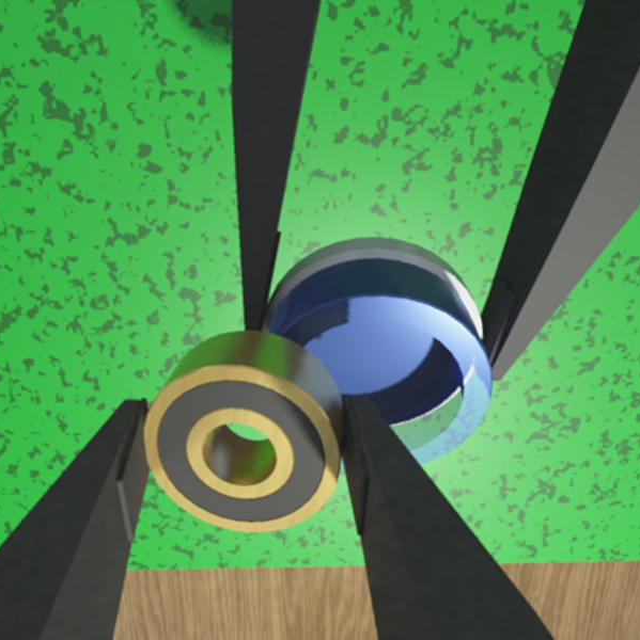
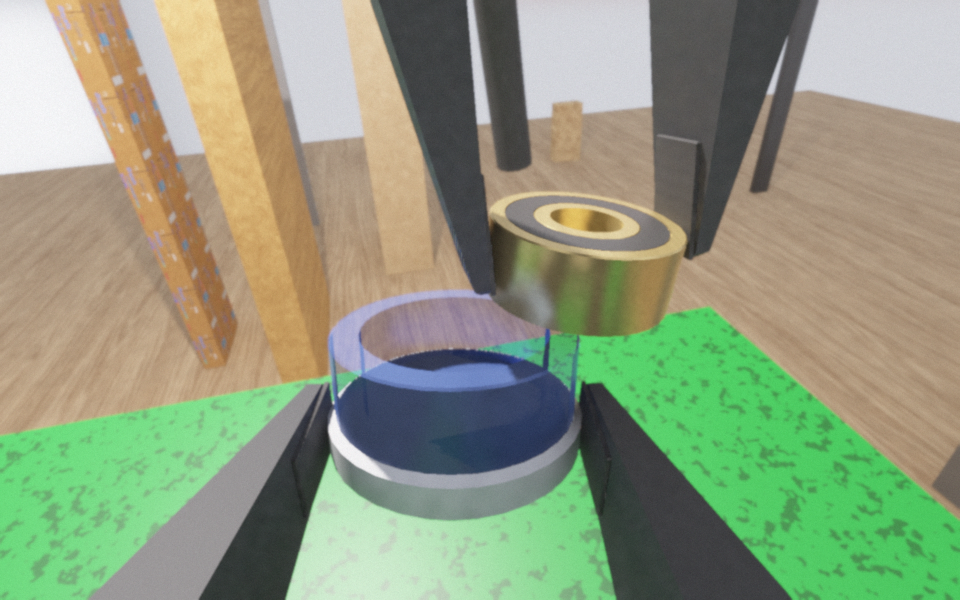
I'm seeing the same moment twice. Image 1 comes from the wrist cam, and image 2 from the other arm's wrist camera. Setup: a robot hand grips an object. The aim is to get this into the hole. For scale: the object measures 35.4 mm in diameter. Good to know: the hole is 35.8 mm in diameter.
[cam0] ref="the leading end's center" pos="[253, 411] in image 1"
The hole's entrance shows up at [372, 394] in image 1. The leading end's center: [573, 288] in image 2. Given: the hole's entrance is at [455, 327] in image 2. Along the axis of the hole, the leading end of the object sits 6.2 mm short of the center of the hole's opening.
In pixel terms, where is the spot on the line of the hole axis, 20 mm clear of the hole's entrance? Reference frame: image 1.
[378, 469]
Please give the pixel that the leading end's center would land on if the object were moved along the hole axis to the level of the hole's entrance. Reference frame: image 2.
[571, 317]
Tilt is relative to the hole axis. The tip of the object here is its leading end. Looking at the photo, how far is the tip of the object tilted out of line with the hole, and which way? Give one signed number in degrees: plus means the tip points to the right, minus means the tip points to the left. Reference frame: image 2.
-5°
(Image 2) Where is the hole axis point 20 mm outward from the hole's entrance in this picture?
[454, 222]
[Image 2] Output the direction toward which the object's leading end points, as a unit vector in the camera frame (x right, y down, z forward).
[-0.08, 0.88, 0.47]
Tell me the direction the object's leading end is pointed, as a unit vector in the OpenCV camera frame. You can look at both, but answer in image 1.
[0.16, -0.39, 0.91]
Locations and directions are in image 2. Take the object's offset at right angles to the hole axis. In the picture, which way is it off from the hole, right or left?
right
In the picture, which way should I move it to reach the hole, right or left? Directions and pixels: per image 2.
left
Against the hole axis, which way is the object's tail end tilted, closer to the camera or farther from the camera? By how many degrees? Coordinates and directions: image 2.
Closer, 8°
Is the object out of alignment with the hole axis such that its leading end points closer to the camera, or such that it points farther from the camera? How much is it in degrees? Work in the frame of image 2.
Farther, 8°
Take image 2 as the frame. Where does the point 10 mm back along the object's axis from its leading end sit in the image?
[582, 240]
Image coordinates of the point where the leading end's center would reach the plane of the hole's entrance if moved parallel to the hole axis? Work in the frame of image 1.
[257, 391]
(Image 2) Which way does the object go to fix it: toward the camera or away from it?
Toward the camera, 7.2 mm.
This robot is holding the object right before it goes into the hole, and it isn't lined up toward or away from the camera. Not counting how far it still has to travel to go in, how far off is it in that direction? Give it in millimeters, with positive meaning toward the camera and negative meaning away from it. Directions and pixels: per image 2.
-7.2 mm
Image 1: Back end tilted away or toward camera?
toward
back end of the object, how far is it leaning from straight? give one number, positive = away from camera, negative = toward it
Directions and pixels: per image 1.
-9°
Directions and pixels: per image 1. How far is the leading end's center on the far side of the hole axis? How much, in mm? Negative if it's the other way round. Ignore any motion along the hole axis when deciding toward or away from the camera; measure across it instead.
1.4
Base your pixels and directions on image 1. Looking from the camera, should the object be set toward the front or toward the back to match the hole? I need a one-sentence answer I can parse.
It should be set toward the front.
